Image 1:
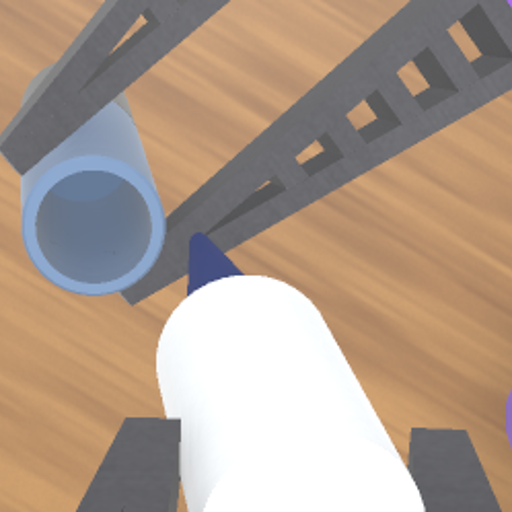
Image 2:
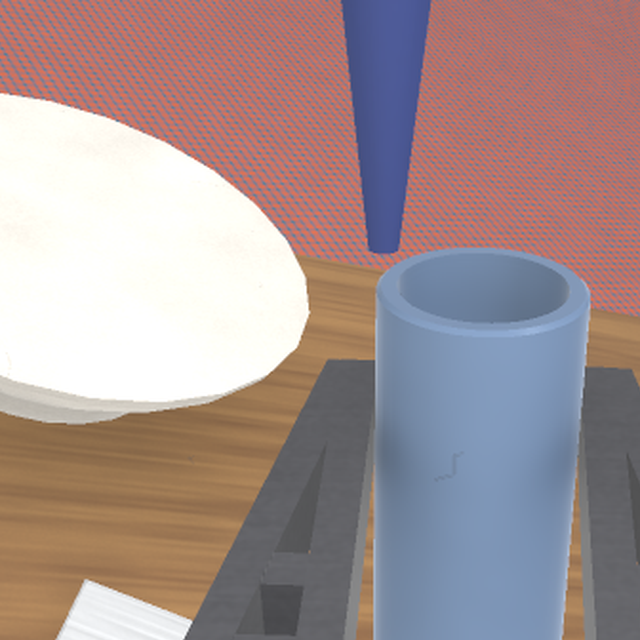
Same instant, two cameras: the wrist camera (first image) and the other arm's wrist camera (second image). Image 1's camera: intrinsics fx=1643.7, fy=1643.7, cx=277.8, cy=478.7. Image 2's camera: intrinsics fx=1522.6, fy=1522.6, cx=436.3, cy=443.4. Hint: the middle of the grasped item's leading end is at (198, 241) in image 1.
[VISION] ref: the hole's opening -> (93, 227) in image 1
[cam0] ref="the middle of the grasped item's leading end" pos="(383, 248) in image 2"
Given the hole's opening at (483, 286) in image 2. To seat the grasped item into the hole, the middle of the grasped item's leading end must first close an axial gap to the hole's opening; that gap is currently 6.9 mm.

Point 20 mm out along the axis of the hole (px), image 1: (101, 273)
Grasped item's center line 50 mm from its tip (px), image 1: (253, 383)
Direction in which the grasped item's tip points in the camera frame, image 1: [-0.14, -0.39, 0.91]
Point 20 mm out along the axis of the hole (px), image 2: (494, 42)
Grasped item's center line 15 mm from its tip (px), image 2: (385, 46)
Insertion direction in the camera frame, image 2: [-0.03, 0.87, 0.49]
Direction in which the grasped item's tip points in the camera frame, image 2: [-0.03, 0.87, 0.49]
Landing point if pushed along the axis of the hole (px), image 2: (382, 332)
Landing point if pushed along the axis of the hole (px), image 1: (193, 227)
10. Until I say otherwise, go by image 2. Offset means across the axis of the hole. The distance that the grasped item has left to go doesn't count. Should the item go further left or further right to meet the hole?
right
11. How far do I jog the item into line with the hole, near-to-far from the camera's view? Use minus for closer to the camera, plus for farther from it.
+9.3 mm
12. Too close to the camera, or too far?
Too close.
